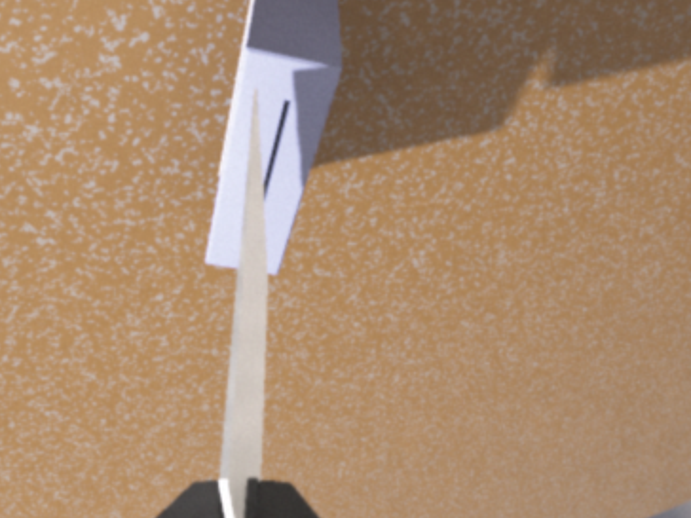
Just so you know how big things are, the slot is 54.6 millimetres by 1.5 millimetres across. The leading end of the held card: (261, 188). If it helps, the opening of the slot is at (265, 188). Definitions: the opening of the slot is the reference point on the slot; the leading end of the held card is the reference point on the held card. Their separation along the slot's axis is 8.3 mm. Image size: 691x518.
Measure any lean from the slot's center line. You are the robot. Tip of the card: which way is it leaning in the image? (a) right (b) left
b
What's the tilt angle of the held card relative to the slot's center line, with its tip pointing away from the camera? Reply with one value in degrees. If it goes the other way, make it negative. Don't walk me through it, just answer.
3
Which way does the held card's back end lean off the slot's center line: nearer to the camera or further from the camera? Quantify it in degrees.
3° nearer
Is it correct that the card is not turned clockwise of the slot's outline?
Yes
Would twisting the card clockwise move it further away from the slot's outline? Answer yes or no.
No
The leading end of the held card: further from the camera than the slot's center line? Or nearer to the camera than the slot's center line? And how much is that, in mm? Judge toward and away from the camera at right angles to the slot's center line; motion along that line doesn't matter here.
7.0 mm nearer
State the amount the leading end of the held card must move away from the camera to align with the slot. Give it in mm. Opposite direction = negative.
7.0
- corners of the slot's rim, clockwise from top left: (283, 102), (290, 103), (250, 256), (245, 255)
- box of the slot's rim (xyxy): [245, 102, 290, 256]
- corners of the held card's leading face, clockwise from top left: (253, 93), (258, 93), (267, 263), (264, 263)
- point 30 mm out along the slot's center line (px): (257, 275)
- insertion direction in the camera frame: [0.01, -0.68, 0.73]
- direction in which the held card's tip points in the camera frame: [-0.02, -0.65, 0.76]
